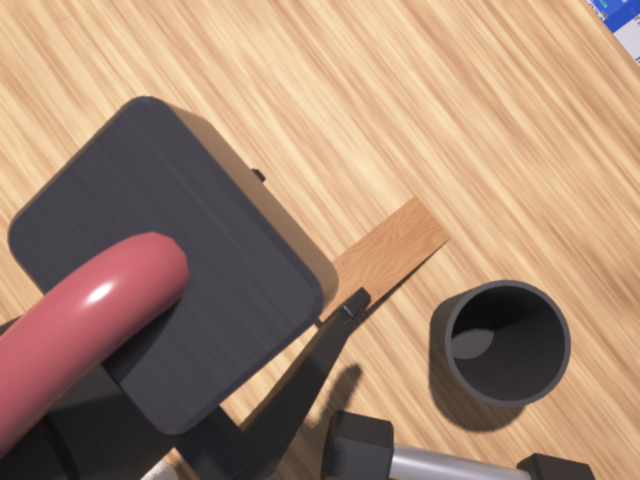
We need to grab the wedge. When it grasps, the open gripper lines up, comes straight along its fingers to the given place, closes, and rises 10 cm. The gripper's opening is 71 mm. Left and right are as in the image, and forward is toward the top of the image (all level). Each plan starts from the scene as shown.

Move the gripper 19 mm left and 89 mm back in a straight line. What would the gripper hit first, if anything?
Nothing

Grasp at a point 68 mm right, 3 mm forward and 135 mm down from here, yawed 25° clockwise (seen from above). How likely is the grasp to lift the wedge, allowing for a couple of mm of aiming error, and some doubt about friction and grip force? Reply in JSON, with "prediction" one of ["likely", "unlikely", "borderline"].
{"prediction": "unlikely"}

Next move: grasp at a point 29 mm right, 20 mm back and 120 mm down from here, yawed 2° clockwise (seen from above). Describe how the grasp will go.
It's held firmly, and lifts cleanly.

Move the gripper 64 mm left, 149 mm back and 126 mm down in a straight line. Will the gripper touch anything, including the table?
No.

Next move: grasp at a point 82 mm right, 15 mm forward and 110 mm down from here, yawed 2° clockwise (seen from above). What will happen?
A finger hits the cup on the way in.
